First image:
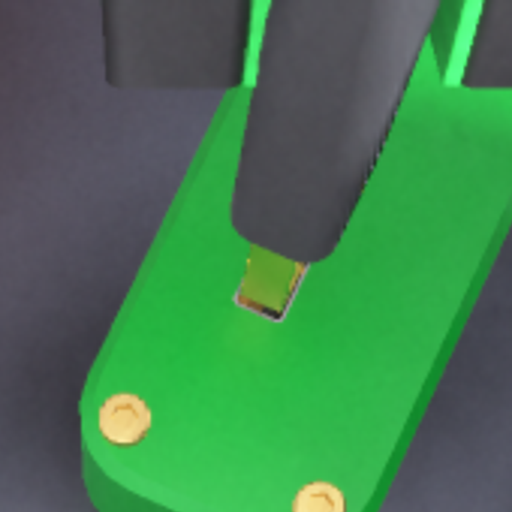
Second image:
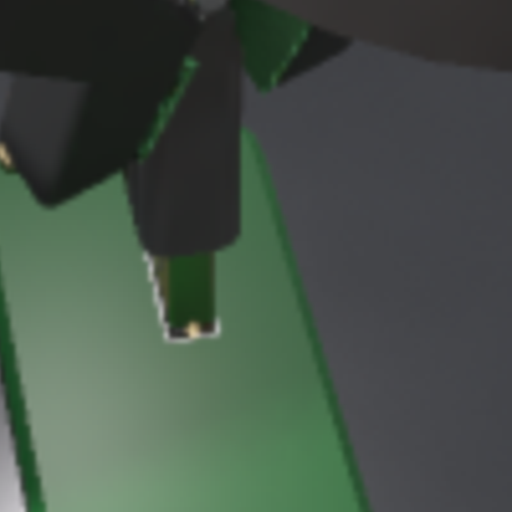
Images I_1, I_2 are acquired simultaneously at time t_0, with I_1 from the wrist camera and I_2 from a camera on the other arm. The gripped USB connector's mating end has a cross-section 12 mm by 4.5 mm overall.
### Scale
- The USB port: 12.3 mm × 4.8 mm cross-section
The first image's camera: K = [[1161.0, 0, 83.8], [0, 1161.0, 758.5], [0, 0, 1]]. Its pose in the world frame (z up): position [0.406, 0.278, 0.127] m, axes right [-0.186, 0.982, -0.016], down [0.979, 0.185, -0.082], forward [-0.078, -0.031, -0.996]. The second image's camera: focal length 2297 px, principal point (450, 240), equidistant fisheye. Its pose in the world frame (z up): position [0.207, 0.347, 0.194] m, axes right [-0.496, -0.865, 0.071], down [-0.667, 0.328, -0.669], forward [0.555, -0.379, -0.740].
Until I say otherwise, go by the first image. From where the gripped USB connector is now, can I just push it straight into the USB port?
Yes. It's lined up and straight, so guide it straight in.
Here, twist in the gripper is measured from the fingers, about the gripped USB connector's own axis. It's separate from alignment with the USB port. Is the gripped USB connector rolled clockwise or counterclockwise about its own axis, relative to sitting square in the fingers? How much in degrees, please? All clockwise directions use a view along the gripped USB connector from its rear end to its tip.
25.3° clockwise
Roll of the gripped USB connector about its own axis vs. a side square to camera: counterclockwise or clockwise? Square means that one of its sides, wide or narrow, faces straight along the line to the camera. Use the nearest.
clockwise
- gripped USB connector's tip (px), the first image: (285, 250)
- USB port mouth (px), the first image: (283, 256)
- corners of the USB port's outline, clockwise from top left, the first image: (287, 192), (331, 212), (279, 321), (235, 301)
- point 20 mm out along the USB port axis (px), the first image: (321, 130)
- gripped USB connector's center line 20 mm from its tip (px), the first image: (323, 121)
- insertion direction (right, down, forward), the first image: [0.02, 0.08, 1.00]
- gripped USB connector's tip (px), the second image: (181, 282)
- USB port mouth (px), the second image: (181, 290)
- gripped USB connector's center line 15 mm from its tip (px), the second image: (179, 180)
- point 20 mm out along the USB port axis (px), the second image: (178, 153)
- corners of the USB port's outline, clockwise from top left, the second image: (147, 250), (193, 243), (216, 332), (169, 340)
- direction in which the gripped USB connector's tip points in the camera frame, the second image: [-0.08, 0.67, 0.74]
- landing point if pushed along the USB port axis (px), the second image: (181, 290)
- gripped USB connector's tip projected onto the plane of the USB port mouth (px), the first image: (283, 257)
